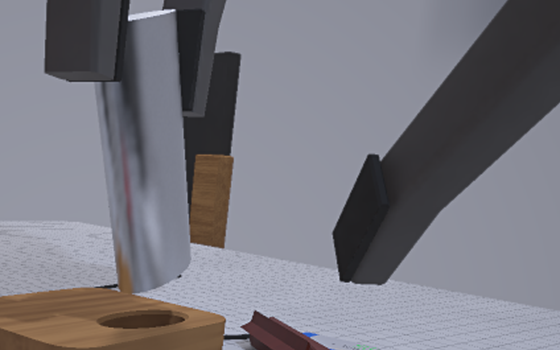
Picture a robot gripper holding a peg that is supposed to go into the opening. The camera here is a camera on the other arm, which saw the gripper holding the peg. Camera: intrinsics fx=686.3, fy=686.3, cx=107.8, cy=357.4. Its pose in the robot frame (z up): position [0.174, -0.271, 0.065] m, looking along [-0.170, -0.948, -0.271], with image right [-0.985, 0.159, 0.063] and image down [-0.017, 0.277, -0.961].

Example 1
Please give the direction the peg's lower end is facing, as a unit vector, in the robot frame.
[-0.21, -0.20, -0.96]
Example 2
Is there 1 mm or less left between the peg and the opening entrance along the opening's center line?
no
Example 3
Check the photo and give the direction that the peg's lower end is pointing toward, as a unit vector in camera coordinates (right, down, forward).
[0.12, 0.87, 0.48]
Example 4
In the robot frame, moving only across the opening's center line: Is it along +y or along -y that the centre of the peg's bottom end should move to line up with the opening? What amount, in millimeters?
1.9 mm -y
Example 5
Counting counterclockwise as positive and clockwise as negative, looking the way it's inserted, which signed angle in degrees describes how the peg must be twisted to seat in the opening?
-11°
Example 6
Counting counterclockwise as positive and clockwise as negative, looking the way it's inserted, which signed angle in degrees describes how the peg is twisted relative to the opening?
11°
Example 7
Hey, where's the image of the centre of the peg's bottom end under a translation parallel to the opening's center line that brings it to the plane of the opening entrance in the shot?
(151, 320)
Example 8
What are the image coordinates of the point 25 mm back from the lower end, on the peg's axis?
(147, 175)
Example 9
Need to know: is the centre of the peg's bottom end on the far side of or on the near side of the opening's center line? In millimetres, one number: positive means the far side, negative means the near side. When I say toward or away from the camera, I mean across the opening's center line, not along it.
-1.5
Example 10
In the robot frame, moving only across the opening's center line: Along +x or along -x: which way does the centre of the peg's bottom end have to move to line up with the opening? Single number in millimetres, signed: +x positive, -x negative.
1.7
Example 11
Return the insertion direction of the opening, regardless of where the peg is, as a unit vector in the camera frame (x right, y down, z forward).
[-0.06, 0.96, 0.27]
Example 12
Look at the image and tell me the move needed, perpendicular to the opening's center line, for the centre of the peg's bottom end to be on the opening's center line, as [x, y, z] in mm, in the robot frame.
[1.7, -1.9, 0.0]
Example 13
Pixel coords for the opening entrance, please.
(144, 318)
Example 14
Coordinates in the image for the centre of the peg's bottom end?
(155, 271)
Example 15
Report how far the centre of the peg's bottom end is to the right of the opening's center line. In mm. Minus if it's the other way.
2.1
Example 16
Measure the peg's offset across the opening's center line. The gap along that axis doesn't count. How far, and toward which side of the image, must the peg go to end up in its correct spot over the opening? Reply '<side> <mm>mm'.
left 2.1mm
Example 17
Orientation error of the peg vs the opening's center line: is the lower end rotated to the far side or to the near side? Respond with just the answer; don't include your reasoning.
far side
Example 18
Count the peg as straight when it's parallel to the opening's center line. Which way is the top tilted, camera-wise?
Toward the camera.
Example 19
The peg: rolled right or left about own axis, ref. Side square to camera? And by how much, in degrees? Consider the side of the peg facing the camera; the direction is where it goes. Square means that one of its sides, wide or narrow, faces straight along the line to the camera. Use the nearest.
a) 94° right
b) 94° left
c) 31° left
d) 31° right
c
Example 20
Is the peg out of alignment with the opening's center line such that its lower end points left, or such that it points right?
right
